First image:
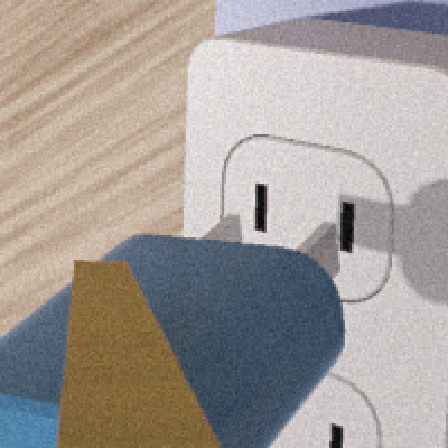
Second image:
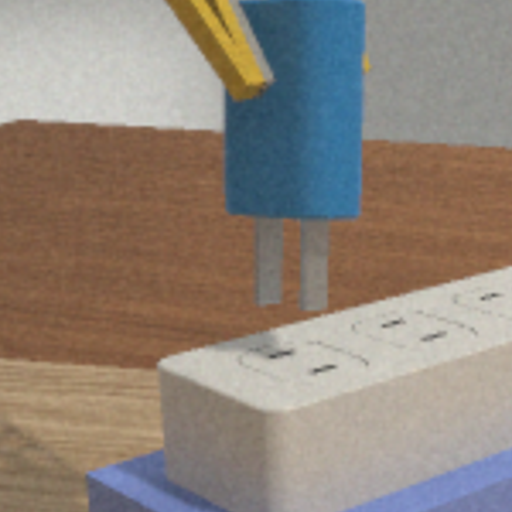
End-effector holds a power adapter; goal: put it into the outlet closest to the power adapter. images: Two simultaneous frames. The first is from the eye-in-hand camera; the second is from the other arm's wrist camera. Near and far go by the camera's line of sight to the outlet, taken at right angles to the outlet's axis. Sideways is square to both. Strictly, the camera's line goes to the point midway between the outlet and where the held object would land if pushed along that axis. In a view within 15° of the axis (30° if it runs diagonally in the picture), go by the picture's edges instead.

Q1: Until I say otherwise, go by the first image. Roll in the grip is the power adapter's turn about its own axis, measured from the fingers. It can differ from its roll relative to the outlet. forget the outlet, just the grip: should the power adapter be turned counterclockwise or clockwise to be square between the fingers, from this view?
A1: clockwise
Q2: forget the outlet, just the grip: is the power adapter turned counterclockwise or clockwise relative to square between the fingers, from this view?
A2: counterclockwise
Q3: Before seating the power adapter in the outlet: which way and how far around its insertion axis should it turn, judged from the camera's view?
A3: clockwise 5.8°
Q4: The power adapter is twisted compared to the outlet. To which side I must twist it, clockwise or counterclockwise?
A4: Clockwise
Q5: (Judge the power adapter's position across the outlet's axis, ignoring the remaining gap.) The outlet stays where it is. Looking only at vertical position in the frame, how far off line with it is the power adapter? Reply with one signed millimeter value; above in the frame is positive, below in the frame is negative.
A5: -1.6 mm
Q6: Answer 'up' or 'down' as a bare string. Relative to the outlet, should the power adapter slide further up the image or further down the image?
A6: up
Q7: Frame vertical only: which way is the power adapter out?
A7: Toward the bottom
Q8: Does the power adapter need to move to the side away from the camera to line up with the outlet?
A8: Yes
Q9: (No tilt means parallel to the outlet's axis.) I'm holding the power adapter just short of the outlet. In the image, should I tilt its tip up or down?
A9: Down
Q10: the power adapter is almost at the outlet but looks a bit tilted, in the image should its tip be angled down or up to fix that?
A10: its tip should be angled down.
